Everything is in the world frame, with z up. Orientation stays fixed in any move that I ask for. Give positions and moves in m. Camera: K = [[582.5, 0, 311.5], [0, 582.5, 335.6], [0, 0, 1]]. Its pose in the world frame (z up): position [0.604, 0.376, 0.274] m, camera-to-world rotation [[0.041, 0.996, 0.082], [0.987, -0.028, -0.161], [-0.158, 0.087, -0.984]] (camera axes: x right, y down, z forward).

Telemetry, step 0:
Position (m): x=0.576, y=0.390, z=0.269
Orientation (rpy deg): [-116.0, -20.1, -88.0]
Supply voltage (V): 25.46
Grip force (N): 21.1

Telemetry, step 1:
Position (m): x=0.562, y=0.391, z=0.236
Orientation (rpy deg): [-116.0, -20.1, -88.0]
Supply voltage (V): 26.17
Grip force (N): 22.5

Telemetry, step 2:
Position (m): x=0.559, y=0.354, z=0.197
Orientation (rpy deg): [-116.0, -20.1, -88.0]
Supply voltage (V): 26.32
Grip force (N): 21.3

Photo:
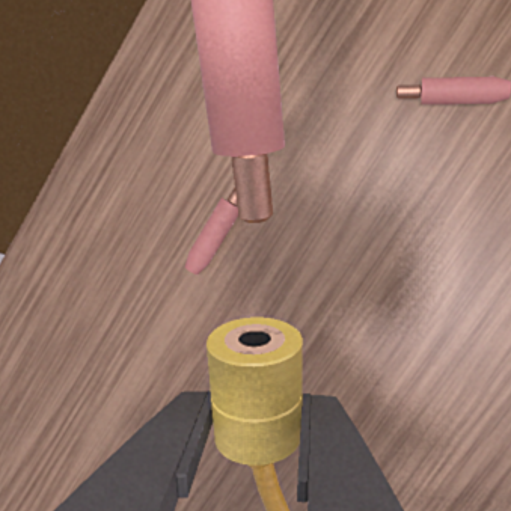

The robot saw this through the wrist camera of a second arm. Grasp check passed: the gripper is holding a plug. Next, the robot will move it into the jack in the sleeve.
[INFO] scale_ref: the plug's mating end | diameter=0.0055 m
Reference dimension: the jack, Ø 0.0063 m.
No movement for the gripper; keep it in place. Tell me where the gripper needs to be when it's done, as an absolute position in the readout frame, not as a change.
x=0.559, y=0.354, z=0.197
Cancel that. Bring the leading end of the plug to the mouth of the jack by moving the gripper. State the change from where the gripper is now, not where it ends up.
x=0.020, y=-0.005, z=-0.015
